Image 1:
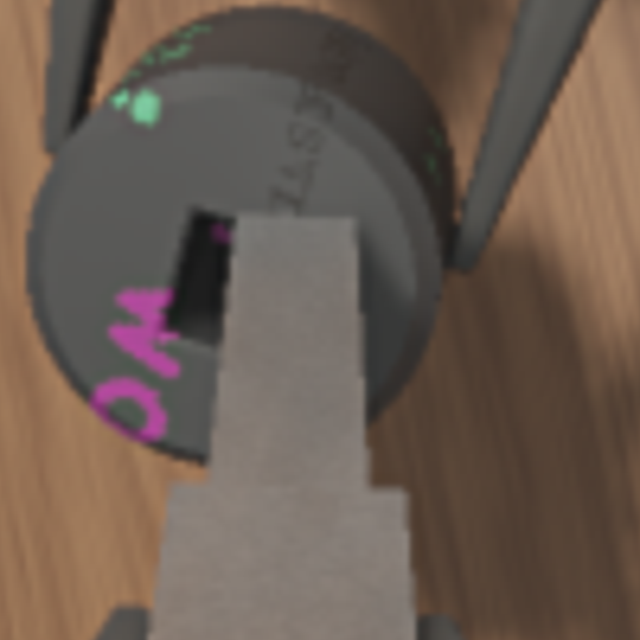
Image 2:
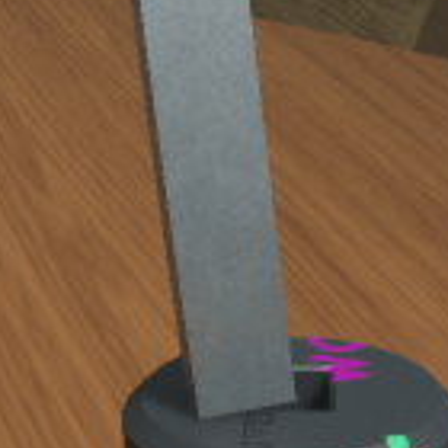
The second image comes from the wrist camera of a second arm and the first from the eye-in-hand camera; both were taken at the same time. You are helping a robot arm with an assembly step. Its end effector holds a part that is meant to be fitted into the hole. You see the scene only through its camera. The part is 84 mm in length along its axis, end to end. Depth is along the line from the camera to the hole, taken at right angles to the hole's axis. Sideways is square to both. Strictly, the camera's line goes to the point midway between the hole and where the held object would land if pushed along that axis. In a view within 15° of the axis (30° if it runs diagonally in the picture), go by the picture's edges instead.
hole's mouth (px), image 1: (241, 292)
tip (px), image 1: (294, 272)
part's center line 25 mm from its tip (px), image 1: (290, 382)
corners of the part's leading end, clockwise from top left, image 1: (236, 214), (355, 217), (351, 329), (234, 326)
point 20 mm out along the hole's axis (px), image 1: (205, 371)
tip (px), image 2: (239, 392)
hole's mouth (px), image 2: (277, 386)
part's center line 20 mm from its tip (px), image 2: (213, 202)
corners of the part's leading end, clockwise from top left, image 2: (185, 384), (275, 367), (295, 400), (199, 419)
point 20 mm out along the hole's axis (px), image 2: (276, 200)
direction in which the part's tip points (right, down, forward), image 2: [0.11, 0.93, 0.35]
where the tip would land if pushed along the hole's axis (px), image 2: (239, 399)
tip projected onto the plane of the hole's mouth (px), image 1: (295, 269)
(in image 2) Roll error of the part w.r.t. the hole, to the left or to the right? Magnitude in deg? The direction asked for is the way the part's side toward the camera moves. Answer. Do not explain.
right, 13°
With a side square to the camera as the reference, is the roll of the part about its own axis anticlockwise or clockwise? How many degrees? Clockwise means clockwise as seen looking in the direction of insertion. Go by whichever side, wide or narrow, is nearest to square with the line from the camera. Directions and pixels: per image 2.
anticlockwise, 8°
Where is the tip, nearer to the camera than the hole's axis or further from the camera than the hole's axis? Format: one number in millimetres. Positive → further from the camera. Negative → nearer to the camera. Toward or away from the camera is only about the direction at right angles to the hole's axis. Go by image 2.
-3
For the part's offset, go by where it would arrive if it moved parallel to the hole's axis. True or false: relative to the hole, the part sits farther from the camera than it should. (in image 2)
False
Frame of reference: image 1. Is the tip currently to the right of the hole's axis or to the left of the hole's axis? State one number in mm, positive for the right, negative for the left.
+3
